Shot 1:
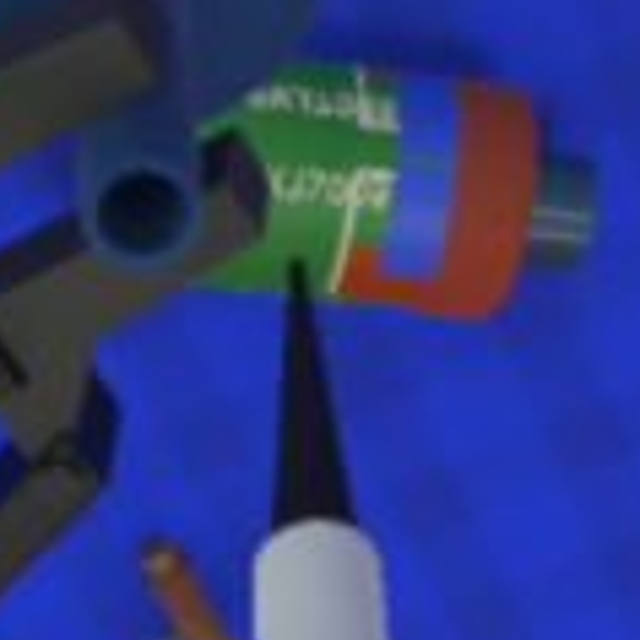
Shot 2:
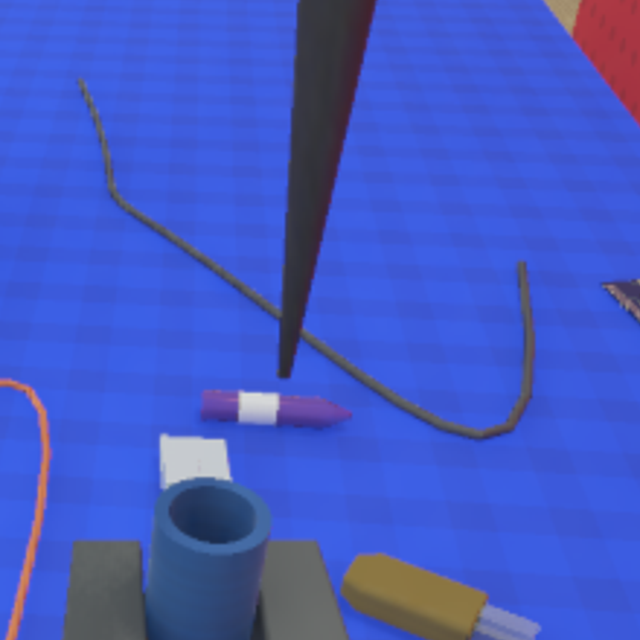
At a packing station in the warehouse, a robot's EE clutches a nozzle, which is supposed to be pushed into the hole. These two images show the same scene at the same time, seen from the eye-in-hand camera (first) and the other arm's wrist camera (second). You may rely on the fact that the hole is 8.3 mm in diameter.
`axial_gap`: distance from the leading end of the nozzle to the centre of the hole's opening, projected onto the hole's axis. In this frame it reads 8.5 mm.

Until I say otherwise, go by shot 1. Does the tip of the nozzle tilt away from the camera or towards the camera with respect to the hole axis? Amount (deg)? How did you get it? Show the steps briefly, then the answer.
Tip at [296, 263]
30 mm back along its center line: [309, 464]
If it were straight, that would be at [325, 470]
The difference has a component of 7.1 px towards the camera
At about 10.85 px/mm, that's 7.1 / 10.85 = 0.7 mm
Its back end leans asin(0.7 / 30) = 1° that way, so its tip points away from the camera
=> 1 degree away
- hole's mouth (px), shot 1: [141, 214]
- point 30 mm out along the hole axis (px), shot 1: [149, 407]
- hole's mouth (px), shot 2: [212, 514]
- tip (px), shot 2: [283, 375]
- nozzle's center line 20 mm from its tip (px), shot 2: [310, 187]
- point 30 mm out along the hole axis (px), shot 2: [255, 224]
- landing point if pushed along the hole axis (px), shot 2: [271, 445]
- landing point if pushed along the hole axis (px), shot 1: [290, 213]
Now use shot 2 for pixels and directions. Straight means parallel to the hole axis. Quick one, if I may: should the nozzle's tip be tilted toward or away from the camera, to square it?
Toward
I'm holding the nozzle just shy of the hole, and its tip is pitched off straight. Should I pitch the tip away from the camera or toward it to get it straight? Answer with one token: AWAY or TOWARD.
TOWARD
